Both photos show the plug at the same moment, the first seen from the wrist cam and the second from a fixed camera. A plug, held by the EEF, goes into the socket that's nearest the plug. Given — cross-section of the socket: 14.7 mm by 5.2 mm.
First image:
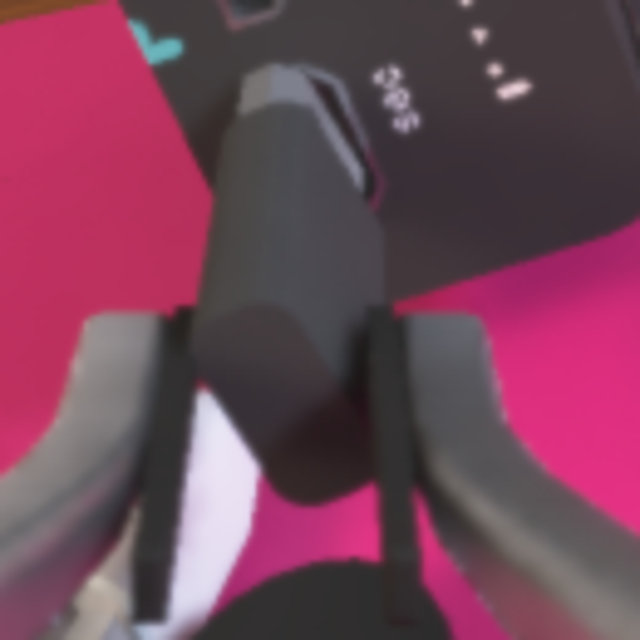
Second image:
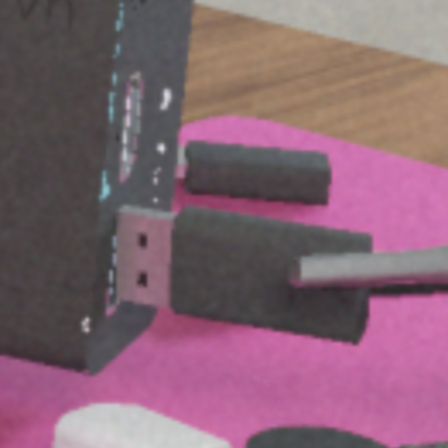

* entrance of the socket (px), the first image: (327, 145)
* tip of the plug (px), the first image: (309, 131)
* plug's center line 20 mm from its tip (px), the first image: (298, 264)
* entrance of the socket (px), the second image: (117, 260)
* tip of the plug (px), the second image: (120, 249)
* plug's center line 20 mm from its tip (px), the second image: (250, 270)
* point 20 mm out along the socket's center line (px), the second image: (247, 286)
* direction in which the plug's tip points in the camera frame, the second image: [-0.92, -0.14, 0.38]
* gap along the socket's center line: 0 mm
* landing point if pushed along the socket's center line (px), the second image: (117, 249)
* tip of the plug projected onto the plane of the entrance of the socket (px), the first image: (309, 129)
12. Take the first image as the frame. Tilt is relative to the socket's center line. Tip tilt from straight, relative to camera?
2° away from the camera.
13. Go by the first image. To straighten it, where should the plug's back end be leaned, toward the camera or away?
It should be leaned away from the camera.
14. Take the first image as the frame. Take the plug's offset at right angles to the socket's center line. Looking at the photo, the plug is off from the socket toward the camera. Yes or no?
Yes
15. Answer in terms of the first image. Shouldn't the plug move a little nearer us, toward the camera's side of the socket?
No
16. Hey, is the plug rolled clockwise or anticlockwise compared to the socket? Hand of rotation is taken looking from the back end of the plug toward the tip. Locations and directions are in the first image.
anticlockwise
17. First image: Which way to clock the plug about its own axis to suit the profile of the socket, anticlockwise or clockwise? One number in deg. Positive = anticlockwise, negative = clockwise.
-7
